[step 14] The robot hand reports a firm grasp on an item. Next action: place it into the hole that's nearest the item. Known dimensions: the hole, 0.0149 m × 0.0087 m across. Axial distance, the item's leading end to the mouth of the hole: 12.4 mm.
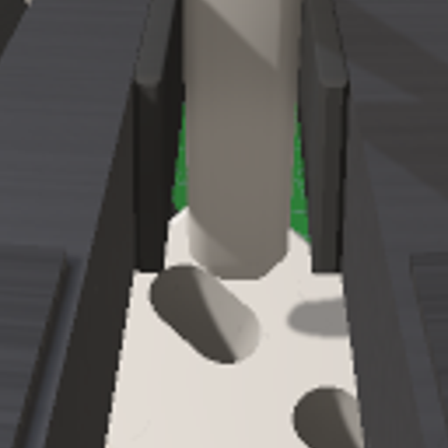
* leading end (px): [237, 269]
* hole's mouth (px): [205, 313]
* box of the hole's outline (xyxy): [149, 264, 261, 363]
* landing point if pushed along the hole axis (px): [218, 312]
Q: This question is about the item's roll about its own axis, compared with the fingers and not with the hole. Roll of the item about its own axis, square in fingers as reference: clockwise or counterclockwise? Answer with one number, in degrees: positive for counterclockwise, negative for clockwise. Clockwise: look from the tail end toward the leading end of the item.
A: 0.0
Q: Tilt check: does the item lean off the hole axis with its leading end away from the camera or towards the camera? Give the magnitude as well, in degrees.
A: towards, 7.8 degrees
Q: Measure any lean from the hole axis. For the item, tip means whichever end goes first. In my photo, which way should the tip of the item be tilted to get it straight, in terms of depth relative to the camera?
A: Away from the camera
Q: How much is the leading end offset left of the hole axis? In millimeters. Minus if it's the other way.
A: -1.4
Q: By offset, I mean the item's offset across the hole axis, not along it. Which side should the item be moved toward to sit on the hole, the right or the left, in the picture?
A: left
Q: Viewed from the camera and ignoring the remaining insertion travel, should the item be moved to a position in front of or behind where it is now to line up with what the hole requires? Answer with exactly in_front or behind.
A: in_front
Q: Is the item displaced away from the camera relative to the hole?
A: Yes
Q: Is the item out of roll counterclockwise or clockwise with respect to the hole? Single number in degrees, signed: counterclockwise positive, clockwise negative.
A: 40.3
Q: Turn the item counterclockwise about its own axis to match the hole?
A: no
